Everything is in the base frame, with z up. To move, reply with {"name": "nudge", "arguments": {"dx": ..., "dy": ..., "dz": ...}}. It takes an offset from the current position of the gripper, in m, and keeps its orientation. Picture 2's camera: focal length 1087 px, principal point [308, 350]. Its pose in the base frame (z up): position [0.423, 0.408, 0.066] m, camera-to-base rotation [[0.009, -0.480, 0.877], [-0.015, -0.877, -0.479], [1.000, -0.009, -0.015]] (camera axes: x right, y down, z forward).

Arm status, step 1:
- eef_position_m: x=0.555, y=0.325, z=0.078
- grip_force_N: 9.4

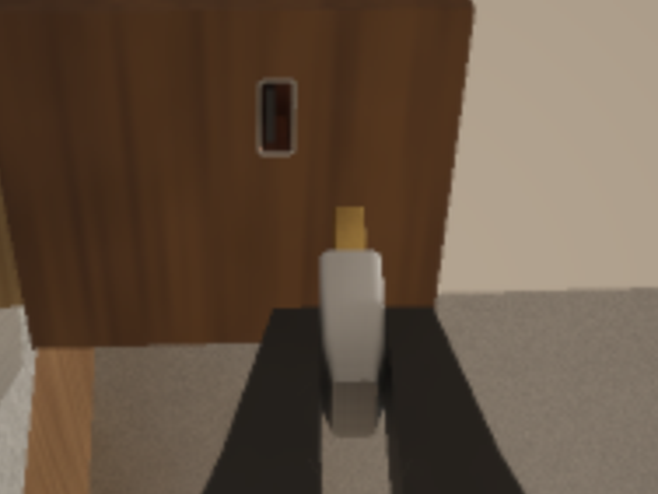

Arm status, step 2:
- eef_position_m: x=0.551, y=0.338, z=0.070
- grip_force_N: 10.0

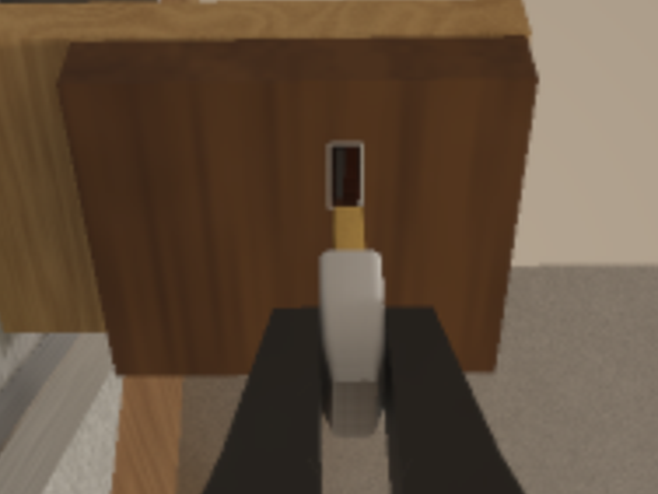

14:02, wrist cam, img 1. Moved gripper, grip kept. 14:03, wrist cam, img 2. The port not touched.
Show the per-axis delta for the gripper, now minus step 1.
x=-0.004, y=0.013, z=-0.008
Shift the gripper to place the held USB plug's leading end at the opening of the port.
{"name": "nudge", "arguments": {"dx": 0.021, "dy": 0.002, "dz": 0.000}}
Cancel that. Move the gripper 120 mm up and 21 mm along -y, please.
{"name": "nudge", "arguments": {"dx": 0.000, "dy": -0.021, "dz": 0.120}}
